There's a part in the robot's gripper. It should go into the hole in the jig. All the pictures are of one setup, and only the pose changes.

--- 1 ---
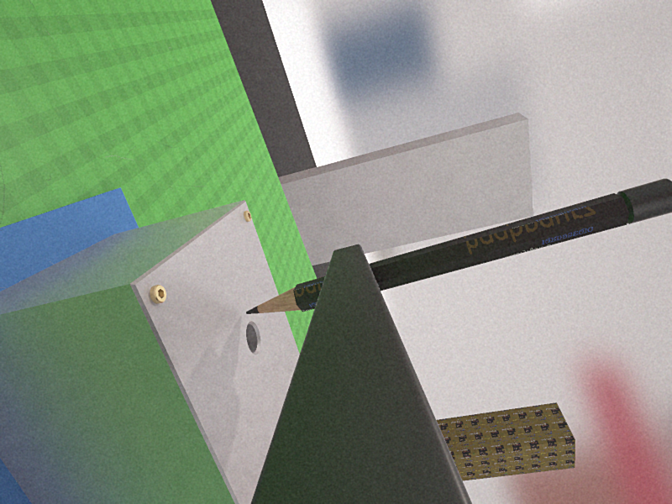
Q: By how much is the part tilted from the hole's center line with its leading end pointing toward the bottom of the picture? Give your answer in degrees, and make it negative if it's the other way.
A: 3
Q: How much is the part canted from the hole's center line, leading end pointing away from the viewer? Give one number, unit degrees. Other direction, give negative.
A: 4
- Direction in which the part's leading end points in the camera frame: [-0.93, 0.28, 0.24]

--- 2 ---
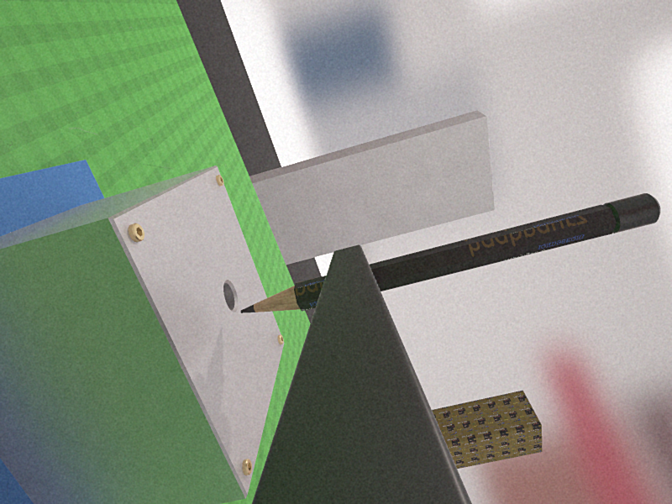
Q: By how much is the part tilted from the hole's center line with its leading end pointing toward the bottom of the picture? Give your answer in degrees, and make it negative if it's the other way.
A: 0
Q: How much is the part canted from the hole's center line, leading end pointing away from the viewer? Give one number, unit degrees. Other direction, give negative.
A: 0
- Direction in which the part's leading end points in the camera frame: [-0.96, 0.25, 0.10]

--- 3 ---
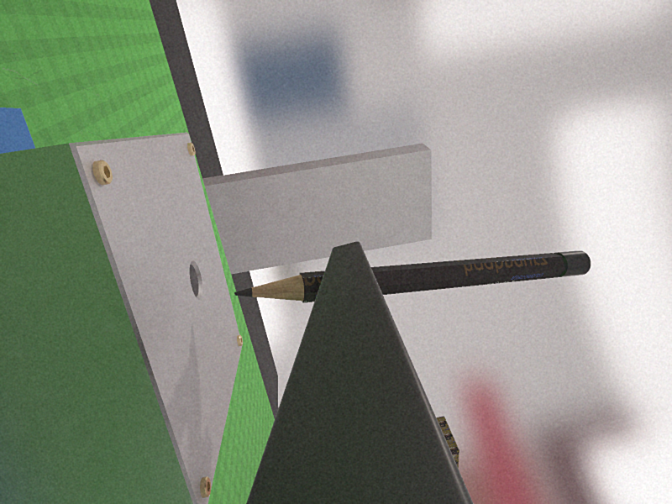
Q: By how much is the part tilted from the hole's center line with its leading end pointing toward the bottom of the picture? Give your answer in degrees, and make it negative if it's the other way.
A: -5
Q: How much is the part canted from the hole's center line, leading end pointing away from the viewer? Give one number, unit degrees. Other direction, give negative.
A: -14
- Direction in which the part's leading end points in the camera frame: [-0.96, 0.06, -0.29]

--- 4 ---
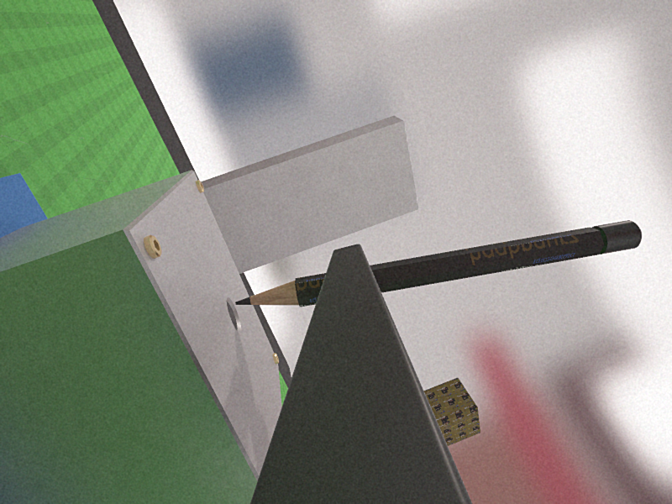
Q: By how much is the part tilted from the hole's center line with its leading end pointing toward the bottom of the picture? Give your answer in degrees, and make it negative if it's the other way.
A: -10
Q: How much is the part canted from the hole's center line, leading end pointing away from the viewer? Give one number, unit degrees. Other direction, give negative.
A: 3
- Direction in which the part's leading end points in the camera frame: [-0.99, 0.17, -0.02]

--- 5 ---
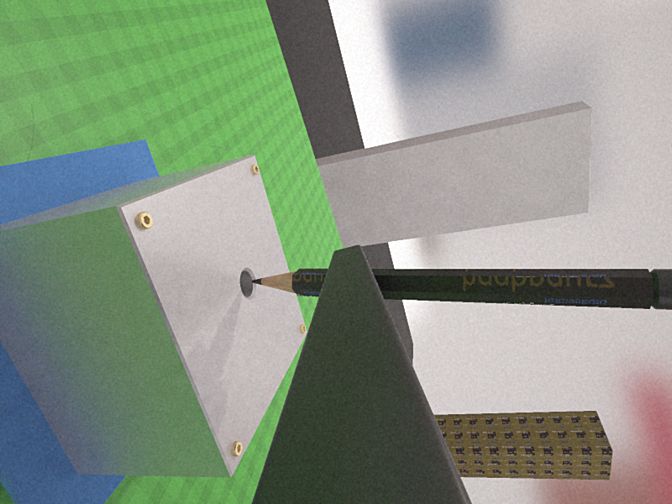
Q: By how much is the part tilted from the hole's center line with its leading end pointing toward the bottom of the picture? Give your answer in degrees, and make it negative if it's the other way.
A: -7
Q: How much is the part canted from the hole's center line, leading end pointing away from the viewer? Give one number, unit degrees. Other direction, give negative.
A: 10
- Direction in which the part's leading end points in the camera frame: [-0.89, 0.02, 0.45]
